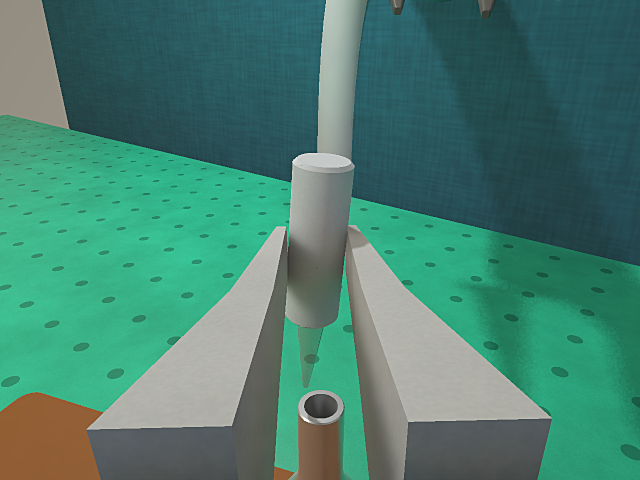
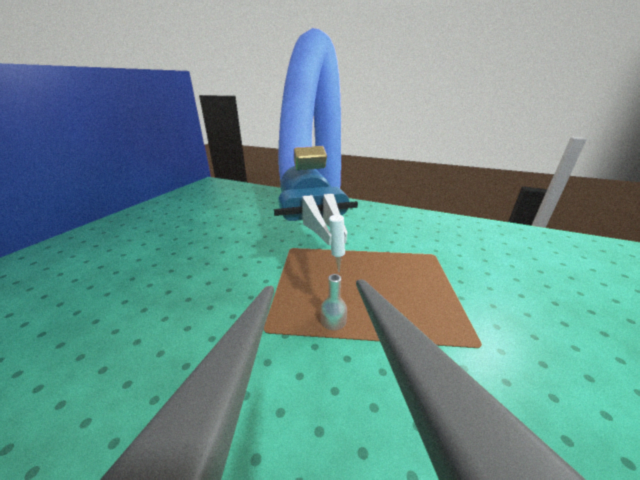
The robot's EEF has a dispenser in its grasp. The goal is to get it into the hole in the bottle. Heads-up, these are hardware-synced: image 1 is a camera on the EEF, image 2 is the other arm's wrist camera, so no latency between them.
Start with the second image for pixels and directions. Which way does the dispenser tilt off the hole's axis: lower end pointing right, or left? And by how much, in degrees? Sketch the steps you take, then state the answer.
Lower end at (339, 272)
50 mm back along its center line: (337, 235)
If it were straight, that would be at (340, 235)
The difference has a component of 3.5 px left
At about 0.91 px/mm, that's 3.5 / 0.91 = 3.8 mm
Its tail end leans asin(3.8 / 50) = 4° that way, so its lower end points right
Answer: Right, 4°

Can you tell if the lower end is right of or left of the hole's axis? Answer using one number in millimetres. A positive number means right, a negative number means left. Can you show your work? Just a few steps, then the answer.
Lower end at (339, 272), hole at (334, 277)
Gap along the axis ≈ 7.7 mm
Pushed straight in, it lands at (338, 277)
Its miss has a component of 3.9 px right
Scale that way ≈ 0.83 px/mm
Offset = 3.9 / 0.83 = 4.7 mm
Answer: 4.7

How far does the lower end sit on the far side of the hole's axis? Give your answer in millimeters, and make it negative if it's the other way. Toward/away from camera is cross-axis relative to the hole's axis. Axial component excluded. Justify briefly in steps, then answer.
The second image: lower end at (339, 272), hole at (334, 277)
The first image: lower end at (305, 385), hole at (321, 405)
Let g be the gap along the axis, d the offset away from the second image's camera, and s the offset to the right in the second image
s ≈ 4.7 mm
In the second image it looks 6.7 mm out along the axis: 0.78 g + 0.62 d - 0.01 s = 6.7
In the first image it looks 5.8 mm out along the axis: 0.72 g - 0.65 d + 0.23 s = 5.8
Solving: g = 7.7 mm, d = 1.2 mm
Answer: 1.2
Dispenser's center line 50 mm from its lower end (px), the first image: (317, 241)
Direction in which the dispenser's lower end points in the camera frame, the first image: [-0.08, 0.90, 0.42]
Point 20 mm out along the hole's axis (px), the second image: (335, 264)
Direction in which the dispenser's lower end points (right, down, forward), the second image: [0.08, 0.87, 0.49]
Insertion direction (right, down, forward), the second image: [0.01, 0.87, 0.50]
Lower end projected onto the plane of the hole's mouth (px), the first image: (305, 404)
